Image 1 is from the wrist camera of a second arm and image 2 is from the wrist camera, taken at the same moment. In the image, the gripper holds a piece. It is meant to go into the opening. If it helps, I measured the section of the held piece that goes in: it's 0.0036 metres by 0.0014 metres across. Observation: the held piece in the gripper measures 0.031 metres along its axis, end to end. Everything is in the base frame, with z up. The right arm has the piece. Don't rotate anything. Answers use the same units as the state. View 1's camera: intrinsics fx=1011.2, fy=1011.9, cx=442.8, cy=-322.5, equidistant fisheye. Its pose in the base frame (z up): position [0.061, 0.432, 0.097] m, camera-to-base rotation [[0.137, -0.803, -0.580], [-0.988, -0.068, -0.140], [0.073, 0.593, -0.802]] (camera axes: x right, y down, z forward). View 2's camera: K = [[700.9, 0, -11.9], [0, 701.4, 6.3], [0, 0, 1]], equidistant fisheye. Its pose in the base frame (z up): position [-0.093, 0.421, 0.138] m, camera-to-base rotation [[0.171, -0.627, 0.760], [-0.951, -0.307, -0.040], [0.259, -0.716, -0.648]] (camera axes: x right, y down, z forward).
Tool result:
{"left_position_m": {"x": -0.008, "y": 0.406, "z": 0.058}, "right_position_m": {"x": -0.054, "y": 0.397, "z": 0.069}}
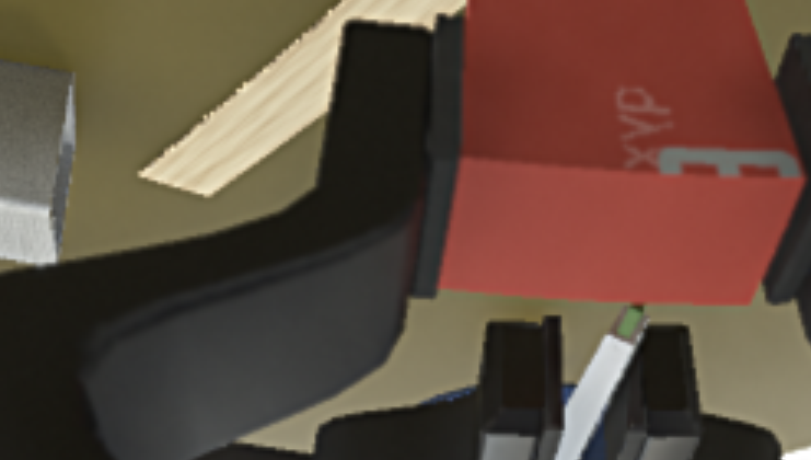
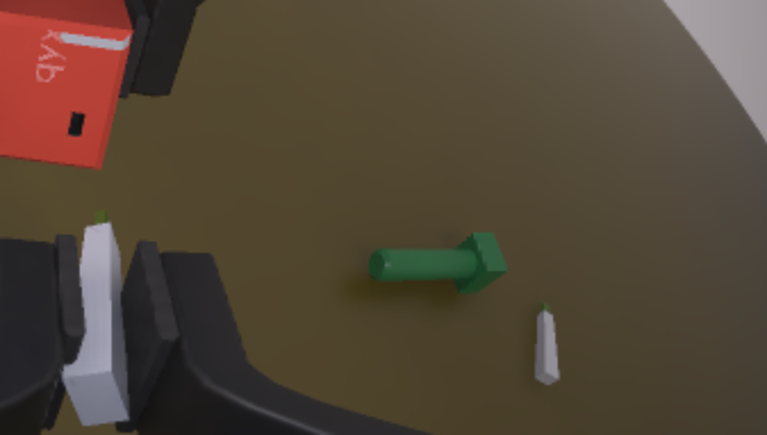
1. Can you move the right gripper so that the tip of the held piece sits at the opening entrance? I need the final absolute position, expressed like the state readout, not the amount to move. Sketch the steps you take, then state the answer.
Now at {"x": -0.054, "y": 0.397, "z": 0.069}
Move by {"x": 0.020, "y": 0.004, "z": -0.005}
x: -0.054 + 0.020 = -0.034
y: 0.397 + 0.004 = 0.401
z: 0.069 - 0.005 = 0.064
Answer: {"x": -0.034, "y": 0.401, "z": 0.064}
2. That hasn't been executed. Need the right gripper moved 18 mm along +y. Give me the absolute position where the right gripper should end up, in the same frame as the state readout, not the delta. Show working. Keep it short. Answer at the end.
Now at {"x": -0.054, "y": 0.397, "z": 0.069}
Move by {"x": 0.000, "y": 0.018, "z": 0.000}
x: -0.054 + 0.000 = -0.054
y: 0.397 + 0.018 = 0.415
z: 0.069 + 0.000 = 0.069
Answer: {"x": -0.054, "y": 0.415, "z": 0.069}
